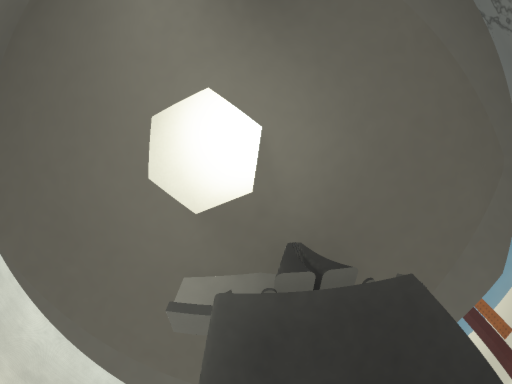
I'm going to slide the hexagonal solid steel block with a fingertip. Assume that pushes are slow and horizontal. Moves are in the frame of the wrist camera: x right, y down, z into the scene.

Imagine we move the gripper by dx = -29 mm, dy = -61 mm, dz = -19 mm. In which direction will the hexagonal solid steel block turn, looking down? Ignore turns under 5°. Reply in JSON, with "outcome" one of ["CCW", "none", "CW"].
{"outcome": "CCW"}

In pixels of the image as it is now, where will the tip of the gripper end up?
(235, 130)

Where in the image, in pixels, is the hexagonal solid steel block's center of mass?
(207, 149)

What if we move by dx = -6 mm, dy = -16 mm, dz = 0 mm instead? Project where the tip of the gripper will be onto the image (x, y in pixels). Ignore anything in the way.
(282, 226)

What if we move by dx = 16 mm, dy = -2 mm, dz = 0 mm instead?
(322, 250)
